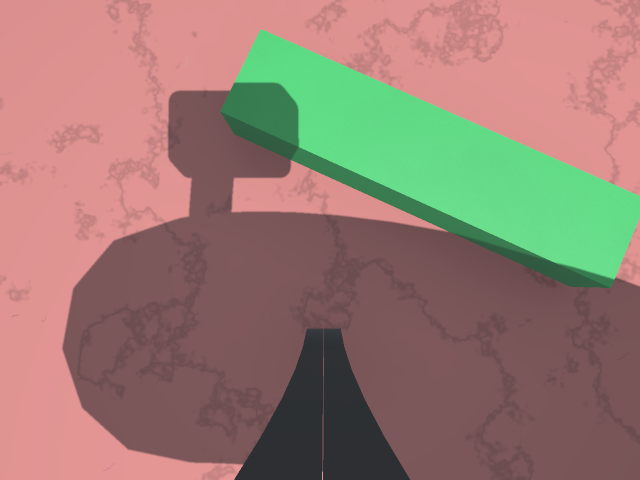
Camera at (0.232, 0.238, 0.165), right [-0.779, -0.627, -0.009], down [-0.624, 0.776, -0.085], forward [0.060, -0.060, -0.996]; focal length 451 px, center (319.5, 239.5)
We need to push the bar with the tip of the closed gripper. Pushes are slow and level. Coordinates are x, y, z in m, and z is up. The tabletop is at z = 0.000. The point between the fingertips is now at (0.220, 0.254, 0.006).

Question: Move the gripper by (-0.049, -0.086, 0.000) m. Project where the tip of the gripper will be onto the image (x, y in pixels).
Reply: (584, 232)

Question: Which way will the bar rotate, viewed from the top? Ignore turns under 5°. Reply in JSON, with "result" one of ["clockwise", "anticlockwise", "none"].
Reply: {"result": "anticlockwise"}
